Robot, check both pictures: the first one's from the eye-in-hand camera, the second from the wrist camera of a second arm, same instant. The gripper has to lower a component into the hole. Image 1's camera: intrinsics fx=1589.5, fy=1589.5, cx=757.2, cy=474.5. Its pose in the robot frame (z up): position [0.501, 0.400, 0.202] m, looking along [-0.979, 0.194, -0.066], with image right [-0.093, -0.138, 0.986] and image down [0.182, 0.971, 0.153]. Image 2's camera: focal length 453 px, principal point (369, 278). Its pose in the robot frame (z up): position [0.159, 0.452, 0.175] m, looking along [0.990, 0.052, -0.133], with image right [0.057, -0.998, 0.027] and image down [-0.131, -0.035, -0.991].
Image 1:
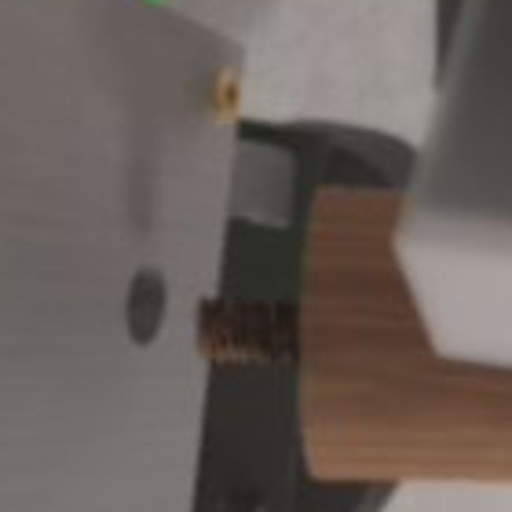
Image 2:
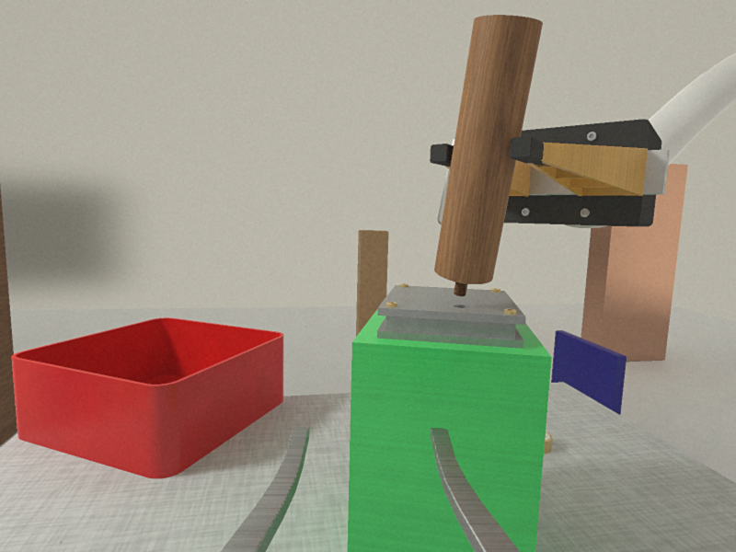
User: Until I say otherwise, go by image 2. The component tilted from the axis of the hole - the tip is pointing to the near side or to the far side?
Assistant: Far side
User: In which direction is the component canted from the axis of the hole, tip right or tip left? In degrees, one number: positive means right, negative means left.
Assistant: -6
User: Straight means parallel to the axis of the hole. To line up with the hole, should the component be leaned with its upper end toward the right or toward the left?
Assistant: Its upper end should be leaned toward the left.
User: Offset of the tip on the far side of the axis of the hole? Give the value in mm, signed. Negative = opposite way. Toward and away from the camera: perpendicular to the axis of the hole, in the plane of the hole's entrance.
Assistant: 1
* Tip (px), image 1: (201, 327)
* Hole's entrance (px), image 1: (146, 303)
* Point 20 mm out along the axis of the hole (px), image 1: (364, 336)
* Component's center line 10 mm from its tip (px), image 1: (317, 332)
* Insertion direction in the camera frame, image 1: [-0.99, -0.15, 0.07]
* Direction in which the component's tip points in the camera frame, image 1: [-0.99, -0.03, -0.15]
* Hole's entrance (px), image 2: (462, 306)
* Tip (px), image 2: (459, 294)
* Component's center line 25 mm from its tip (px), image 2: (468, 241)
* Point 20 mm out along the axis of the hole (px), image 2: (464, 262)
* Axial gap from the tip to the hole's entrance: 5 mm
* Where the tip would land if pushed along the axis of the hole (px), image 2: (458, 306)
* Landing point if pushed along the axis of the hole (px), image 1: (141, 318)
